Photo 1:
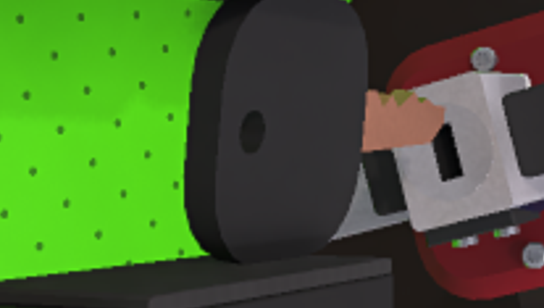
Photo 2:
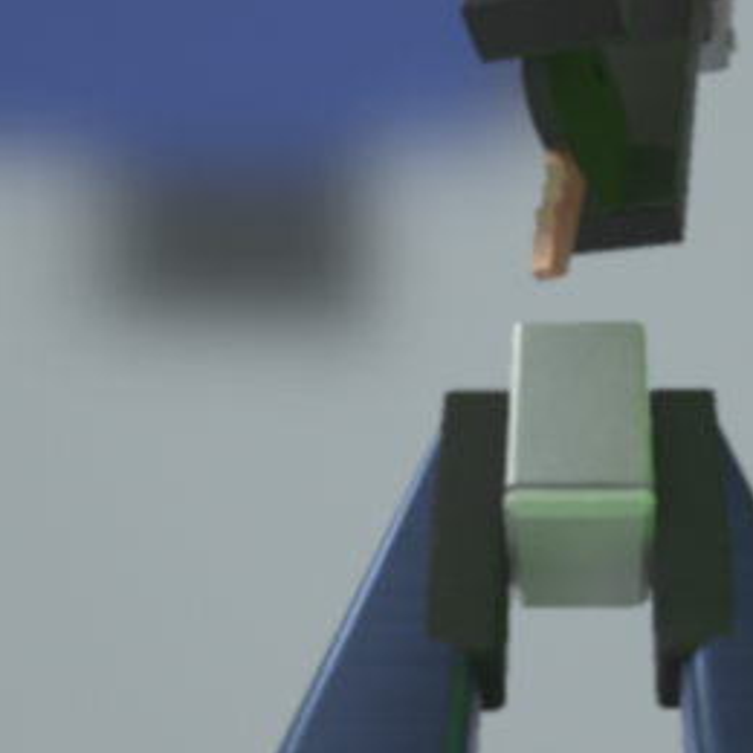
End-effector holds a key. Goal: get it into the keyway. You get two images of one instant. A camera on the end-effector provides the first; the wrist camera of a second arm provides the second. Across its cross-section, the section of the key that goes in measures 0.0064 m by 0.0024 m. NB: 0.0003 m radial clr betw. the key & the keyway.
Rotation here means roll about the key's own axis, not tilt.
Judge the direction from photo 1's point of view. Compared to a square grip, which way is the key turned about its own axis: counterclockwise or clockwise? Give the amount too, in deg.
clockwise, 8°
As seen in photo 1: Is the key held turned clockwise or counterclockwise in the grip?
clockwise
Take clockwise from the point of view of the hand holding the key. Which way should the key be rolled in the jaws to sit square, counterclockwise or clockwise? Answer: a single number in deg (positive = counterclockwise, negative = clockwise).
8
